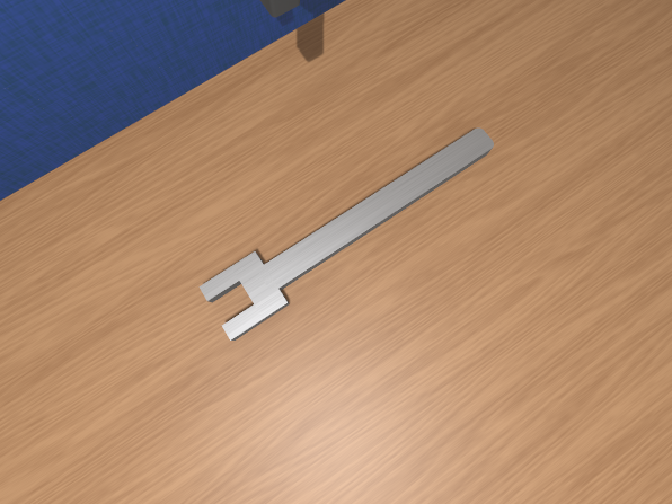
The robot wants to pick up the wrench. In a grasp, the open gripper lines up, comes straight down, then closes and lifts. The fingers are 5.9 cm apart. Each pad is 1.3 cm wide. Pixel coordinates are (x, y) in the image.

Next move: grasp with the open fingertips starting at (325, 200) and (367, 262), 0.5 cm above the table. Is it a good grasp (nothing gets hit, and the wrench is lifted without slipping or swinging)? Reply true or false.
true
